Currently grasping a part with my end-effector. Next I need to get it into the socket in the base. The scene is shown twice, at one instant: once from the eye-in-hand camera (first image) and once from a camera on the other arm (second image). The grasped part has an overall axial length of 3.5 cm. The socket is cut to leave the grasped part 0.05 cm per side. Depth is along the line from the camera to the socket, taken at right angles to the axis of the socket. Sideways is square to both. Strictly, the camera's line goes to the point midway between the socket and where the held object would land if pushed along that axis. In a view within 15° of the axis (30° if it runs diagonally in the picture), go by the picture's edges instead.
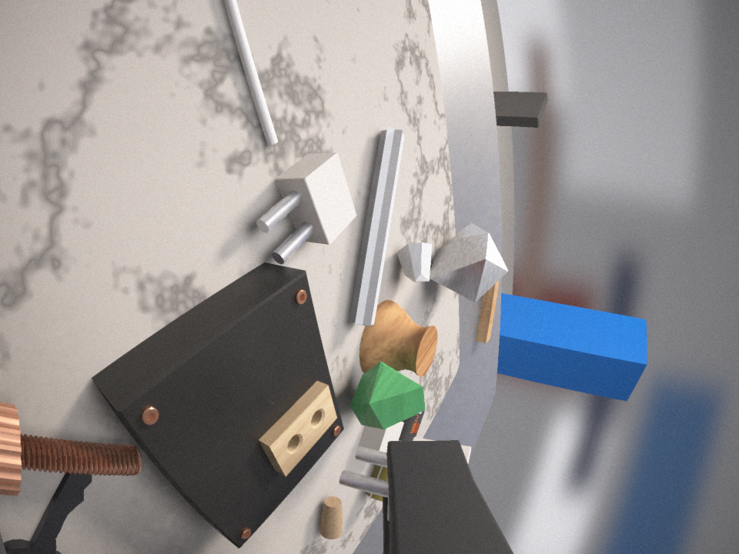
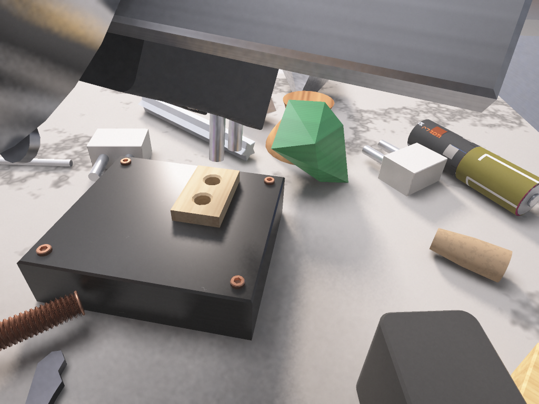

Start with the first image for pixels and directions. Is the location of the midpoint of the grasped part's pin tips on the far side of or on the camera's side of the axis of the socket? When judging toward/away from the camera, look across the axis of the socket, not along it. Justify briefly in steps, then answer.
The first image: tip at (350, 464), socket at (306, 431)
The second image: tip at (225, 154), socket at (207, 188)
Let g be the gap along the axis, d the offset away from the first image's camera, and s the offset downward in the first image
s ≈ 3.6 mm
In the first image it looks 16.7 mm out along the axis: 0.85 g + 0.53 d - 0.01 s = 16.7
In the second image it looks 6.8 mm across the axis (right is positive): 0.99 d + 0.1 s = 6.8
Solving: g = 15.6 mm, d = 6.5 mm
=> Far side

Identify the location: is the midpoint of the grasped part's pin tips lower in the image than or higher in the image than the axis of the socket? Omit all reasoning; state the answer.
Lower

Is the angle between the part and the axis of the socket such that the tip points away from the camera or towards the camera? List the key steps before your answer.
Tip at (350, 464)
10 mm back along its center line: (381, 472)
If it were straight, that would be at (378, 477)
The difference has a component of 1.1 px away from the camera
At about 1.09 px/mm, that's 1.1 / 1.09 = 1.0 mm
Its rear end leans asin(1.0 / 10) = 6° that way, so its tip points towards the camera
=> Towards

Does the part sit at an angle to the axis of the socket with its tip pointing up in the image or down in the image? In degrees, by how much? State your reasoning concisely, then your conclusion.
Tip at (350, 464)
10 mm back along its center line: (381, 472)
If it were straight, that would be at (378, 477)
The difference has a component of 5.2 px up in the image
At about 3.23 px/mm, that's 5.2 / 3.23 = 1.6 mm
Its rear end leans asin(1.6 / 10) = 9° that way, so its tip points down in the image
=> 9° down

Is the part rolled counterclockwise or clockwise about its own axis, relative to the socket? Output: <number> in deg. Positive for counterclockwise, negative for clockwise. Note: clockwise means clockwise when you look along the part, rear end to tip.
-15

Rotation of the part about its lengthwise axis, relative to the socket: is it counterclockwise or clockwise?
Clockwise

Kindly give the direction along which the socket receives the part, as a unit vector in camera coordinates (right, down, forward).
[-0.85, -0.16, 0.51]

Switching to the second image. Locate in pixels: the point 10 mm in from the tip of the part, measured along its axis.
(227, 124)

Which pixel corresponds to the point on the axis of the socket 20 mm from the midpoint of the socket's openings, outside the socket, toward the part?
(204, 139)

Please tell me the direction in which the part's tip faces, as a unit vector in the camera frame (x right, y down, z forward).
[-0.09, 0.89, 0.45]

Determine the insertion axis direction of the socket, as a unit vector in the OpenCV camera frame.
[-0.04, 0.79, 0.61]

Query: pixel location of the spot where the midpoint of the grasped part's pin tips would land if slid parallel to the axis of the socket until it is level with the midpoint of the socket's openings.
(227, 192)

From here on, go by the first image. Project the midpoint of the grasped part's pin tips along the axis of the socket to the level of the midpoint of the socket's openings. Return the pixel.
(311, 445)

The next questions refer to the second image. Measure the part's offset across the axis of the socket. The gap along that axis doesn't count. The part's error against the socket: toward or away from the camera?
Toward

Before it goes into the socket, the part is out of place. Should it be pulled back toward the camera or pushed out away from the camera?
Pushed out
